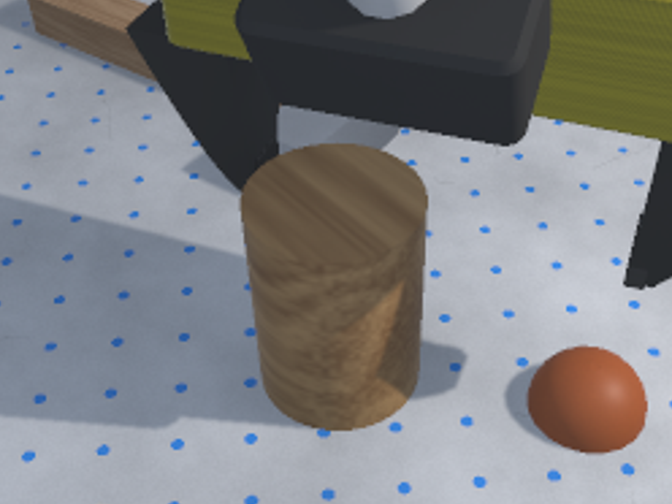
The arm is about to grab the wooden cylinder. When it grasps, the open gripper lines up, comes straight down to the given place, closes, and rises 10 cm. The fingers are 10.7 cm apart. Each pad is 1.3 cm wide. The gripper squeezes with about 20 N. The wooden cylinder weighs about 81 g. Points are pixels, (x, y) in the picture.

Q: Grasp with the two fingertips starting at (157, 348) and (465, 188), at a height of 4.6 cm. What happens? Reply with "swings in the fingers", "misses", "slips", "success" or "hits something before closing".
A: success
